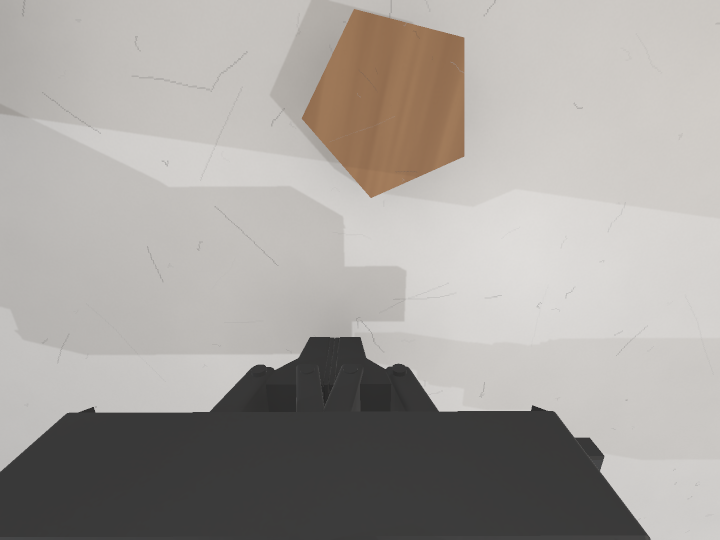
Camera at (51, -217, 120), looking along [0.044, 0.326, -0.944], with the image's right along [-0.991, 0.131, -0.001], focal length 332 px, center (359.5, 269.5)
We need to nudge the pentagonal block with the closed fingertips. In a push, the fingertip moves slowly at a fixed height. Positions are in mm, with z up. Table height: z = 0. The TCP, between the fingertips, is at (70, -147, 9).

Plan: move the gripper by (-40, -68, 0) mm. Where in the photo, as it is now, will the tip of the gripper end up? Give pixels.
(428, 152)

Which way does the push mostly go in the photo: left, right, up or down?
up

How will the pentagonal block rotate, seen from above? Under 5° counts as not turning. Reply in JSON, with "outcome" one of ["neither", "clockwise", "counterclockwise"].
{"outcome": "counterclockwise"}
